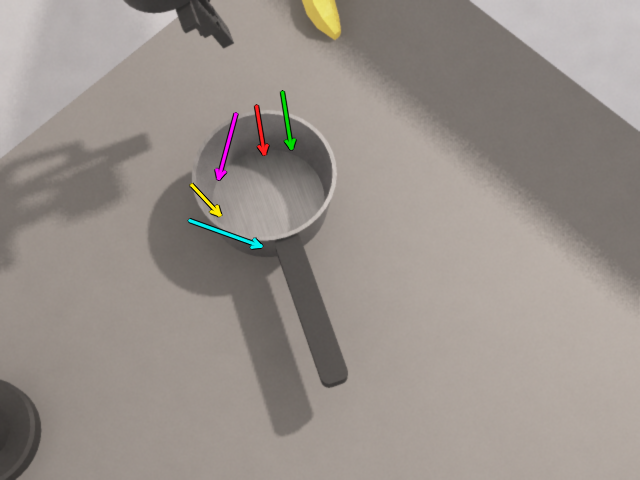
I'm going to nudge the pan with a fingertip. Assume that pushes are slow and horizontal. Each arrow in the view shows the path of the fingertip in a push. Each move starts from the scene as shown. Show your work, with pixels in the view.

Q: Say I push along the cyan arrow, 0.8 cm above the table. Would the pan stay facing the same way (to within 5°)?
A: Center of mass: [270, 200]
Path: [189, 220] to [260, 246]
Looking along the push, its line passes 3.8 cm right of the center of mass.
Pushing on the right turns it counterclockwise.
Answer: No.

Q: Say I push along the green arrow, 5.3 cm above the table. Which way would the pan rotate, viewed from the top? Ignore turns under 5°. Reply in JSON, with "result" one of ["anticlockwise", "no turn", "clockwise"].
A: Center of mass: [270, 200]
Path: [282, 92] to [291, 148]
Looking along the push, its line passes 2.5 cm left of the center of mass.
Pushing on the left turns it clockwise.
Answer: {"result": "clockwise"}
